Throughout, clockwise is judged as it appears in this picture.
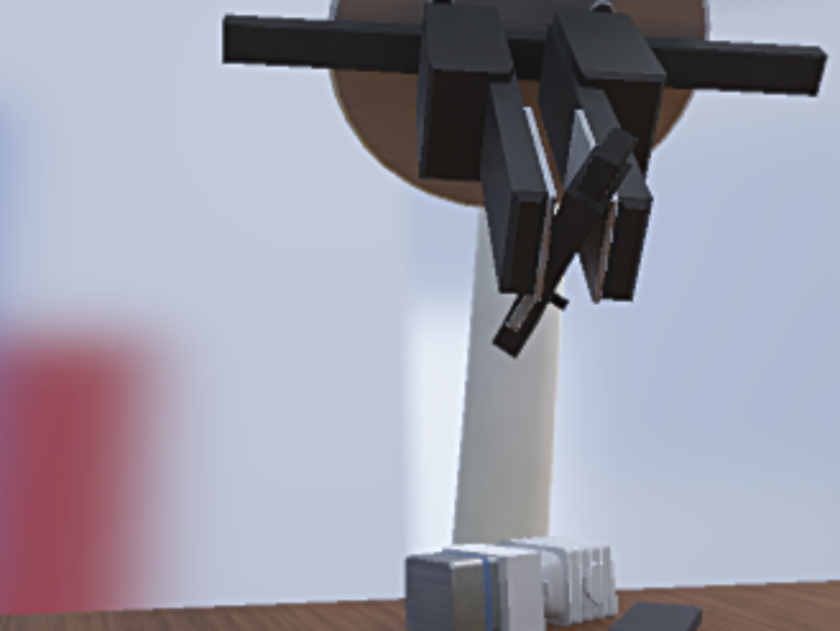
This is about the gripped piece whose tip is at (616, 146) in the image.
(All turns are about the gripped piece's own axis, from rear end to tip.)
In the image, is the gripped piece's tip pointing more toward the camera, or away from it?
toward

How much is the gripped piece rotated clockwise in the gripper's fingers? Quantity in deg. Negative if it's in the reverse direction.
31
